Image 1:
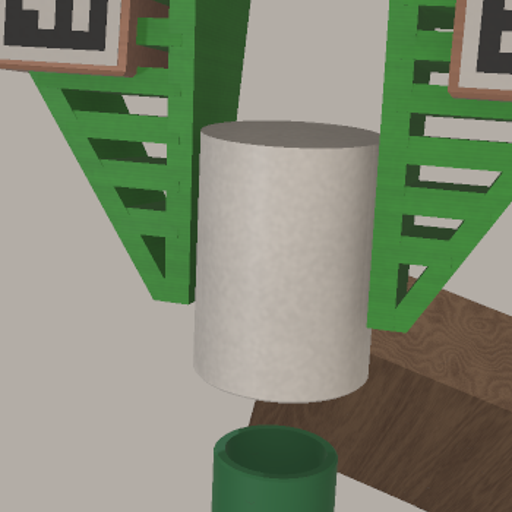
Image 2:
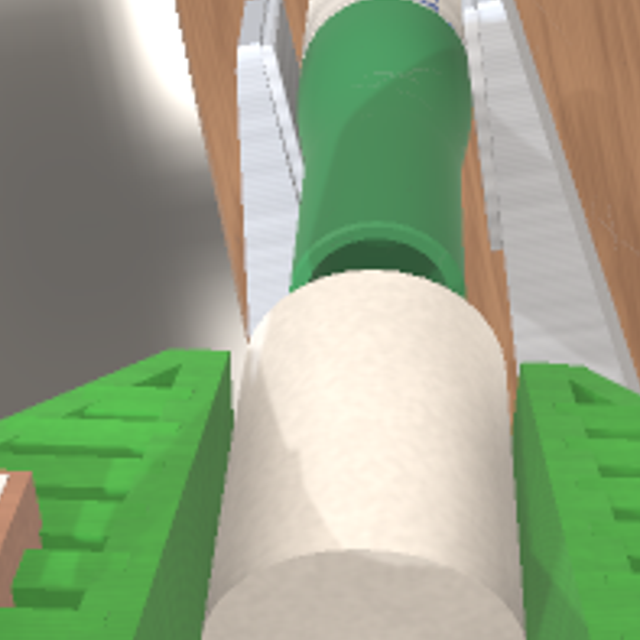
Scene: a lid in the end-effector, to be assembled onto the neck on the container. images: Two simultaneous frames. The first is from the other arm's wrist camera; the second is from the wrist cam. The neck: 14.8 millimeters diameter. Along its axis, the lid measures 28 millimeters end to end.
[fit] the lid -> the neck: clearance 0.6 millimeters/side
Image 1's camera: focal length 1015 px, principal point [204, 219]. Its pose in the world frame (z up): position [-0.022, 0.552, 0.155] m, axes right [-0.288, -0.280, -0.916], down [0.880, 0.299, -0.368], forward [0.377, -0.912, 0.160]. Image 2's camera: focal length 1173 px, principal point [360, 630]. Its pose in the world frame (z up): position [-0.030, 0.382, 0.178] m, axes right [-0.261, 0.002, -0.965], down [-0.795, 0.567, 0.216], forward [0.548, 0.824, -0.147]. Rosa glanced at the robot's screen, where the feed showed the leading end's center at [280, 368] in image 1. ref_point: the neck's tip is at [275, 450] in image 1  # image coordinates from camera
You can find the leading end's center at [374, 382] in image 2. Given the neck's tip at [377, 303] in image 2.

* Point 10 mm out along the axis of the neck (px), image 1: [279, 371]
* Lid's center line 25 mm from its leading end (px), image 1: [291, 157]
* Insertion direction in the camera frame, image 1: [-0.03, 0.97, 0.23]
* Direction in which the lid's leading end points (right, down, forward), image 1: [-0.03, 0.97, 0.23]
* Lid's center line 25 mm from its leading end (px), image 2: [364, 628]
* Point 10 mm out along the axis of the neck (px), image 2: [374, 379]
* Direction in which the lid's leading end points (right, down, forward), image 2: [0.03, -0.77, 0.64]
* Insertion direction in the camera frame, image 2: [0.03, -0.77, 0.64]
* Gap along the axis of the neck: 0.0103 m
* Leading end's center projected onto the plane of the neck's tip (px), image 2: [377, 303]
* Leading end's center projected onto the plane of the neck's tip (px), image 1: [275, 450]
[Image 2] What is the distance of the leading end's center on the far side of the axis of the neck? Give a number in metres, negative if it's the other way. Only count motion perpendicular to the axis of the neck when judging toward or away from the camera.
0.0000
